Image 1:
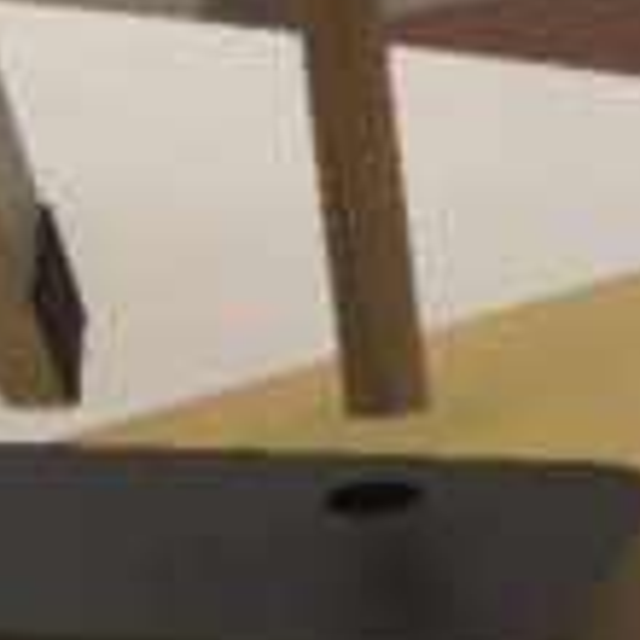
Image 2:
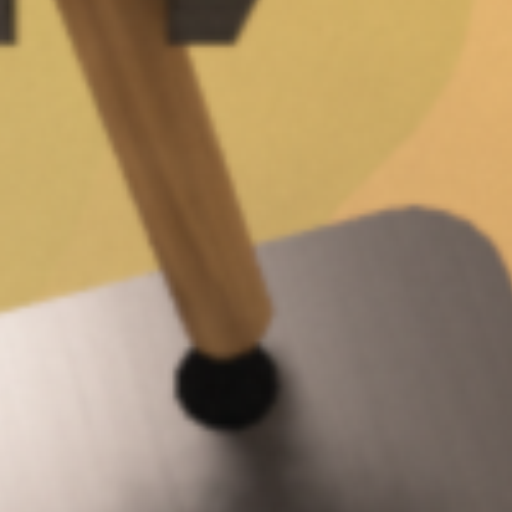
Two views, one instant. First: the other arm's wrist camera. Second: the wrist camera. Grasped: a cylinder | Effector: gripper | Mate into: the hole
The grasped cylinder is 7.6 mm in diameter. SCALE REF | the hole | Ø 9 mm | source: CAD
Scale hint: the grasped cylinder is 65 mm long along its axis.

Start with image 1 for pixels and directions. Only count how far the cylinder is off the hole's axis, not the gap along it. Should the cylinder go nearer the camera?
Yes

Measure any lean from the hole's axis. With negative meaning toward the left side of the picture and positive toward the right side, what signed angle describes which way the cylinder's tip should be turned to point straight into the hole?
-3°

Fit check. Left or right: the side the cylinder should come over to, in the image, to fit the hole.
Left

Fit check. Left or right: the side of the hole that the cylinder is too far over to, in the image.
Right

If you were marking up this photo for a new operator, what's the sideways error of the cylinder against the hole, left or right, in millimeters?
Right, 2.0 mm

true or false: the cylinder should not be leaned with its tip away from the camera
false

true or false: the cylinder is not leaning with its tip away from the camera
true
